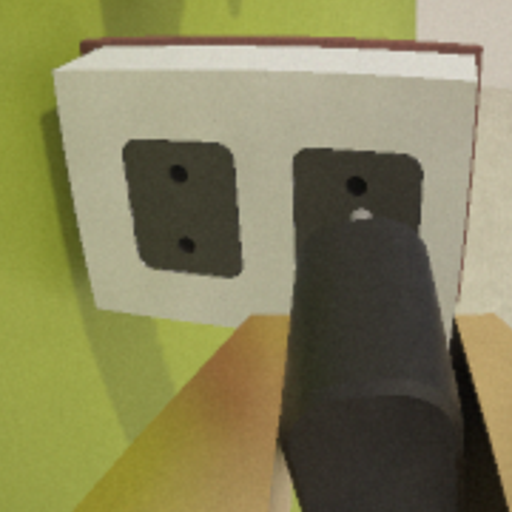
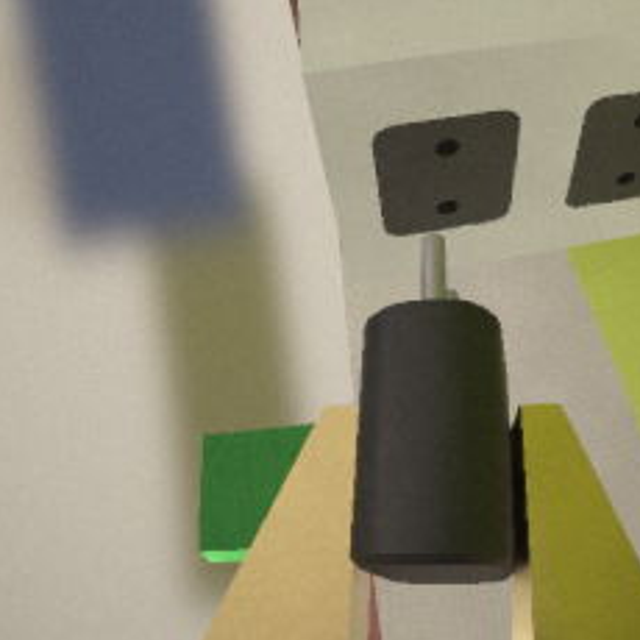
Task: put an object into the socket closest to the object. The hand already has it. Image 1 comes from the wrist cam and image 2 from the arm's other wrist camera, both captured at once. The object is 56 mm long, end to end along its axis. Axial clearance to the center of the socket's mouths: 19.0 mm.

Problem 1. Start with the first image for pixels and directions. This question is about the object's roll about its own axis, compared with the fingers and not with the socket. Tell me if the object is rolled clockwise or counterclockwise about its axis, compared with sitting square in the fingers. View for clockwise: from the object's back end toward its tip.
Counterclockwise
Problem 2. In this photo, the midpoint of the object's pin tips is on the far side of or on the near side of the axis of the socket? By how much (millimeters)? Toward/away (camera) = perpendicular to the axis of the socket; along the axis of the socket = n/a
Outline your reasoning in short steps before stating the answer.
The first image: tip at (366, 260), socket at (355, 225)
The second image: tip at (441, 267), socket at (447, 179)
Let g be the gap along the axis, d the offset away from the first image's camera, and s the offset to the right in the first image
s ≈ 4.3 mm
In the first image it looks 5.9 mm out along the axis: 0.48 g + 0.88 d - 0.03 s = 5.9
In the second image it looks 15.8 mm out along the axis: 0.78 g - 0.57 d - 0.24 s = 15.8
Solving: g = 19.0 mm, d = -3.5 mm
So: Near side, 3.5 mm
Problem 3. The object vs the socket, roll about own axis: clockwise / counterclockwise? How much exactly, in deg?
Counterclockwise, 8°
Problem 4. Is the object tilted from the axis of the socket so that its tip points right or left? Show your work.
Tip at (366, 260)
50 mm back along its center line: (378, 459)
If it were straight, that would be at (314, 448)
The difference has a component of 64.6 px right
At about 7.46 px/mm, that's 64.6 / 7.46 = 8.7 mm
Its back end leans asin(8.7 / 50) = 10° that way, so its tip points left
So: Left
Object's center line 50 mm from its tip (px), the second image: (440, 536)
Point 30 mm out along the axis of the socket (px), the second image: (479, 307)
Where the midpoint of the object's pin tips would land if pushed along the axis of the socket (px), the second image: (424, 190)
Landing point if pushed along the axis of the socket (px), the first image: (378, 217)
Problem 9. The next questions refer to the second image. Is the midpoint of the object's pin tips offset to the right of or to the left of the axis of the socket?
Left
